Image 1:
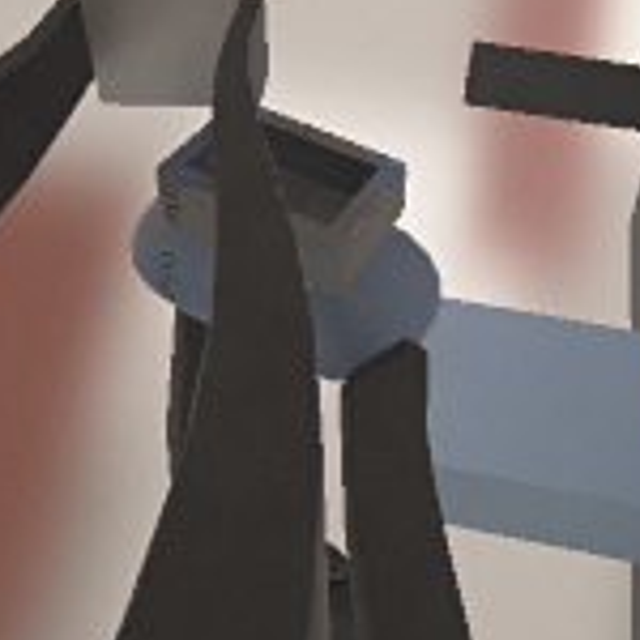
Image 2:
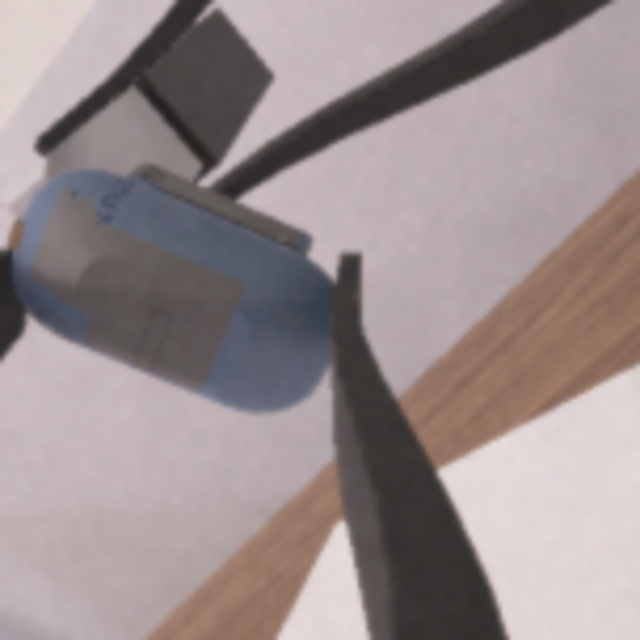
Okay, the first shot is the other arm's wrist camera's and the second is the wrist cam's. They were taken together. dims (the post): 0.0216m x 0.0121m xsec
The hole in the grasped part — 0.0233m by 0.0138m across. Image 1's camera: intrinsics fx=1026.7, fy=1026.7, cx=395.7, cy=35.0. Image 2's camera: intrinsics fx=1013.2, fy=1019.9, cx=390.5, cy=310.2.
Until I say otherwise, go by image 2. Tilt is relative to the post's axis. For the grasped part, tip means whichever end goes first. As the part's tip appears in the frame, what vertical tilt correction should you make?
Tip tilted up
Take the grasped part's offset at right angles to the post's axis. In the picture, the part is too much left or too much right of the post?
Too much right
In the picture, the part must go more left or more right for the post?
More left
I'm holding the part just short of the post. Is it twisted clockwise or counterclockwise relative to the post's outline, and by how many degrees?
Counterclockwise, 28.2 degrees.
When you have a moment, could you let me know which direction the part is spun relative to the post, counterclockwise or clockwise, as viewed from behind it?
Counterclockwise
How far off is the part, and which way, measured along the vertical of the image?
3.0 mm toward the bottom
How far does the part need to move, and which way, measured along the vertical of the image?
3.0 mm toward the top
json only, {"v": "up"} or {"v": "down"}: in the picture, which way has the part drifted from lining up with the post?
{"v": "down"}
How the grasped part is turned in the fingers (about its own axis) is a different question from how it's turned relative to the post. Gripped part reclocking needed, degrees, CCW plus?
+23.9°
